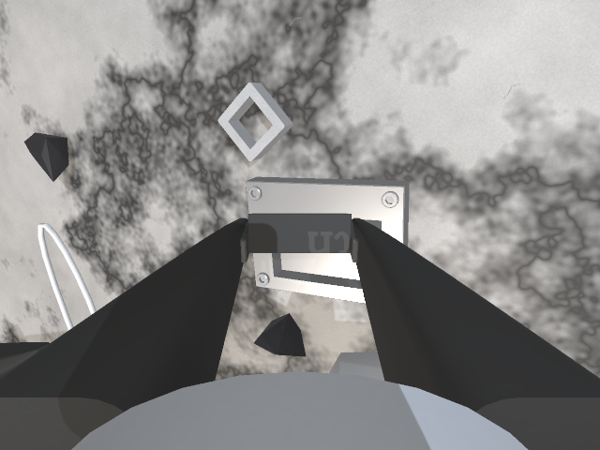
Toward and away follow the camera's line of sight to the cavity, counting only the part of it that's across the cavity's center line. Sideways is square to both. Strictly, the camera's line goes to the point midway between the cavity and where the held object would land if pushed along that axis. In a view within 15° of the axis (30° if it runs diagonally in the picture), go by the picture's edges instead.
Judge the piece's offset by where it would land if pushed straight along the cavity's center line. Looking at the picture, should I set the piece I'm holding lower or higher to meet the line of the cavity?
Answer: lower
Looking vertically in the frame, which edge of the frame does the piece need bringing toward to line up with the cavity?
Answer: The bottom edge
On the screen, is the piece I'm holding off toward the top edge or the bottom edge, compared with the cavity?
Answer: top
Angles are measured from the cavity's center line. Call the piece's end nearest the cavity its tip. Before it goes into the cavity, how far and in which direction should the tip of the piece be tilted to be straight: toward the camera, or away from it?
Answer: 29° toward the camera
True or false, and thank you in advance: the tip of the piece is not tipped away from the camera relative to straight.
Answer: False
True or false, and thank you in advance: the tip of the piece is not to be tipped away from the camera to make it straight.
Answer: True
